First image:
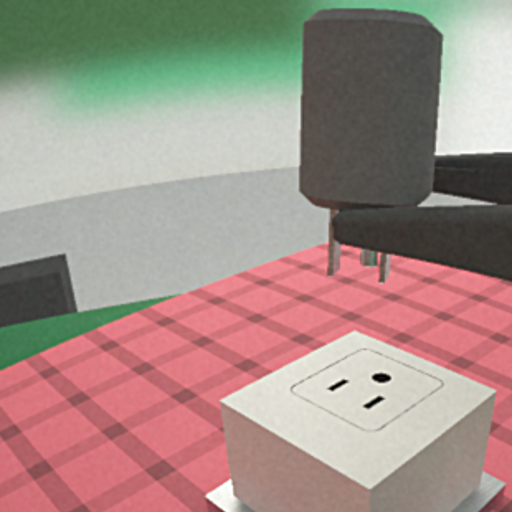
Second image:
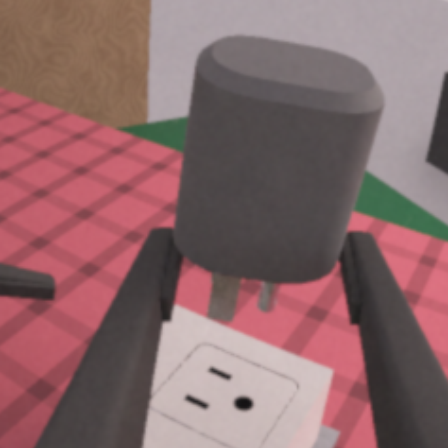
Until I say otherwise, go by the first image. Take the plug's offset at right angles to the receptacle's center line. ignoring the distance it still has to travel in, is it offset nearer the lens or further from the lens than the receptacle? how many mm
further from the lens, 3.1 mm

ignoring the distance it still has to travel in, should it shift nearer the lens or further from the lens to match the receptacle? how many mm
nearer the lens, 3.1 mm

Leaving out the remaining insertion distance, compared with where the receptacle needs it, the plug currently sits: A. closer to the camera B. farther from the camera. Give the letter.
B

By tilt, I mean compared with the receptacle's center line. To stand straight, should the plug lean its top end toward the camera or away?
toward

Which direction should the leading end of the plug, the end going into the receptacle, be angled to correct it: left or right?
right

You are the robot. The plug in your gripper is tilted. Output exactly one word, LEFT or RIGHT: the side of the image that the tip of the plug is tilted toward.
LEFT

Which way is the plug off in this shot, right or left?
It's off to the left.
